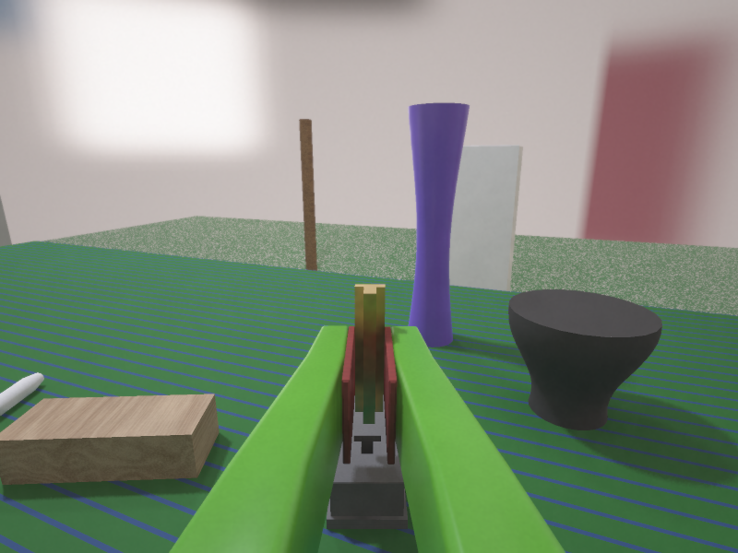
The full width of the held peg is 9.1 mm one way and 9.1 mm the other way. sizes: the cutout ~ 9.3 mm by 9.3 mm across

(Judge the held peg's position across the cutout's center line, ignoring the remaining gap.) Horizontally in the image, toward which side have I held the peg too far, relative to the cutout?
The right.
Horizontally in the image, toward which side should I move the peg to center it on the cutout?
The left.
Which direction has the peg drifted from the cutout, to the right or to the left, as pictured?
It has drifted to the right.
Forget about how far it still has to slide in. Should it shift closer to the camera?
No
